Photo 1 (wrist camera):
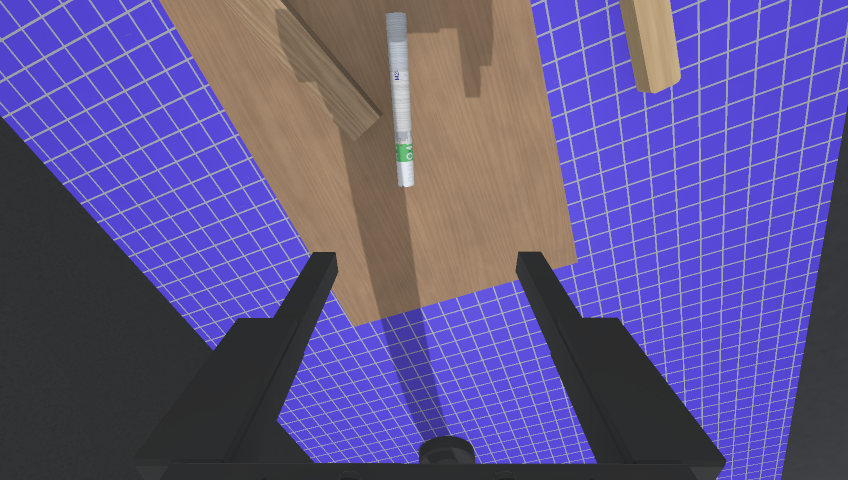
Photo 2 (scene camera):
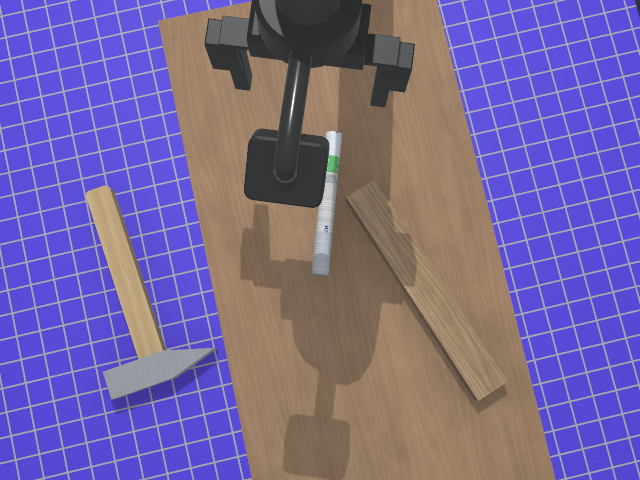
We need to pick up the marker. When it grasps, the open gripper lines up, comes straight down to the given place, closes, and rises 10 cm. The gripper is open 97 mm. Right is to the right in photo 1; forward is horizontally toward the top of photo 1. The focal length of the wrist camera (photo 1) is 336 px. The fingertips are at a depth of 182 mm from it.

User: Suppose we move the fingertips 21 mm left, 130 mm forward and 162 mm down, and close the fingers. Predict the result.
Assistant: It's held firmly, and lifts cleanly.
